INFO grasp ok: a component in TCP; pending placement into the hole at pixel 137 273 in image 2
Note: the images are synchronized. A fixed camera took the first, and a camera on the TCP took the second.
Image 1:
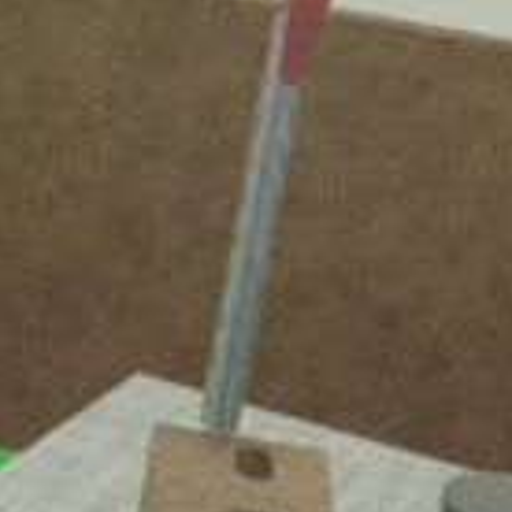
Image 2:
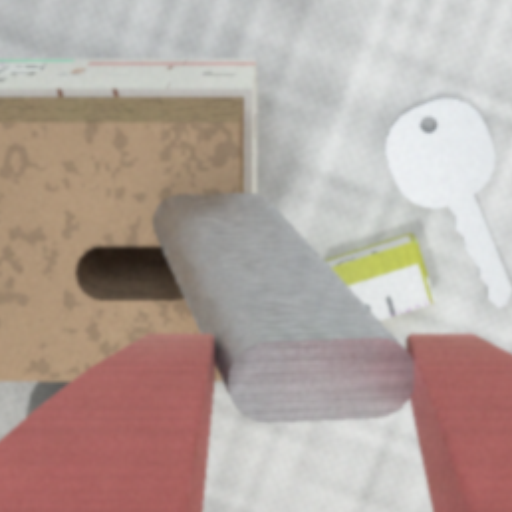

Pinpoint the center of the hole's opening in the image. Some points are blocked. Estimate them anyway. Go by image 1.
(254, 463)
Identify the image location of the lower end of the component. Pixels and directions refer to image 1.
(218, 423)
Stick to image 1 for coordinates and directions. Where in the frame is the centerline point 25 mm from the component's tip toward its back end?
(237, 321)
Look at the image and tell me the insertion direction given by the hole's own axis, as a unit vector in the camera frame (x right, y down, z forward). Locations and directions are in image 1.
[-0.18, 0.97, 0.16]
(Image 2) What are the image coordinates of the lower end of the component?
(215, 221)
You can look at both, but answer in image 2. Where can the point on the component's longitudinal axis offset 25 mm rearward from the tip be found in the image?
(234, 249)
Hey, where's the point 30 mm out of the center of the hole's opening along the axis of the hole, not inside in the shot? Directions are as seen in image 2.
(122, 312)
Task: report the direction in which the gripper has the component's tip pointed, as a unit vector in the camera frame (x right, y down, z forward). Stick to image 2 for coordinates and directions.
[-0.15, -0.24, 0.96]
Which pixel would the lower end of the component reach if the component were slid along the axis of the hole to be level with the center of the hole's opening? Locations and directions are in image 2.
(216, 217)
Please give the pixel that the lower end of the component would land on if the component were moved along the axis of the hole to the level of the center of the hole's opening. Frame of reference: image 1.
(216, 437)
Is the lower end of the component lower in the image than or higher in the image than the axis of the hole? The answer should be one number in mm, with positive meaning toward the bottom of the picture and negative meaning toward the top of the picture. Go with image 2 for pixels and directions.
-9.2
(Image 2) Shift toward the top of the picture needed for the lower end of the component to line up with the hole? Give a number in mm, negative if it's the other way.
-9.2
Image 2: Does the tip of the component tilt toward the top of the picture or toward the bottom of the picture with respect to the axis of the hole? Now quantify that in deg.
up, 0.5°
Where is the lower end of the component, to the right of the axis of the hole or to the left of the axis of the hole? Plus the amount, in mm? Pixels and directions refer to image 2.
right, 12.8 mm
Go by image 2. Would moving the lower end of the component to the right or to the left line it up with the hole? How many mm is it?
left, 12.8 mm
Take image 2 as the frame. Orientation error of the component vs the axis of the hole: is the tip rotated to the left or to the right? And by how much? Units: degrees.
left, 8.4°
